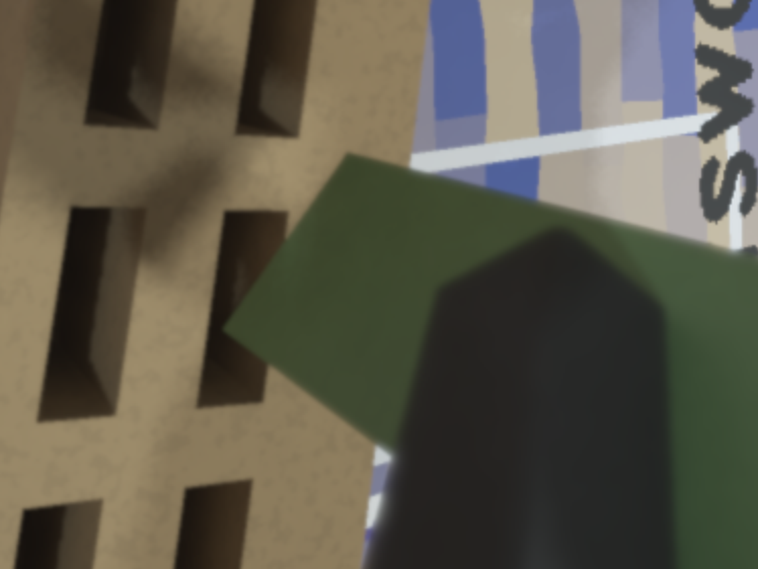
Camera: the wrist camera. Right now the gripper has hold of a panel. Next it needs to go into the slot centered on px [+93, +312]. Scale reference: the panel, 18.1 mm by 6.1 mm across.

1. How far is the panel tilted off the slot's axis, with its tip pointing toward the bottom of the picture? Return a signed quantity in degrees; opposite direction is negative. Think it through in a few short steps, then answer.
Tip at x=312, y=254
50 mm back along its center line: x=688, y=432
If it were straight, that would be at x=688, y=432
The difference has a component of 0.3 px toward the bottom of the picture
At about 19.55 px/mm, that's 0.3 / 19.55 = 0.0 mm
Its tail end leans asin(0.0 / 50) = 0° that way
Answer: 0
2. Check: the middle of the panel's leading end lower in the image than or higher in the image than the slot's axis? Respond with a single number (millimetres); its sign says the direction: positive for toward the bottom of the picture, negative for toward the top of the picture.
-4.8
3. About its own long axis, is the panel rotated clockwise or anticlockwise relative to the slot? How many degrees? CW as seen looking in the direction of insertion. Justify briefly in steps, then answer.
Across its tip, its midline runs from x=249, y=346 to x=370, y=170
Matched to the slot, that would run from x=298, y=358 to x=325, y=153
So it's rolled about 31° clockwise
Answer: clockwise, 31 degrees
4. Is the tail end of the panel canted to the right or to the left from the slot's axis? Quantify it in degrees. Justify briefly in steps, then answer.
Tip at x=312, y=254
50 mm back along its center line: x=688, y=432
If it were straight, that would be at x=688, y=432
The difference has a component of 0.1 px to the right
At about 15.06 px/mm, that's 0.1 / 15.06 = 0.0 mm
Its tail end leans asin(0.0 / 50) = 0° that way
Answer: 0 degrees
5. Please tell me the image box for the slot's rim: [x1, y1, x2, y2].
[35, 205, 147, 423]
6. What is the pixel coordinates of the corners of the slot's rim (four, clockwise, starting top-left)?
x=70, y=205, x=147, y=207, x=116, y=416, x=35, y=423
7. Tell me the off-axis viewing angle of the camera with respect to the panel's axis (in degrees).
25 degrees
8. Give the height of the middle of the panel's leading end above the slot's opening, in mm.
10.5 mm
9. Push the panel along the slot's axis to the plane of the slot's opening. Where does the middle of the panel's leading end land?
x=270, y=235
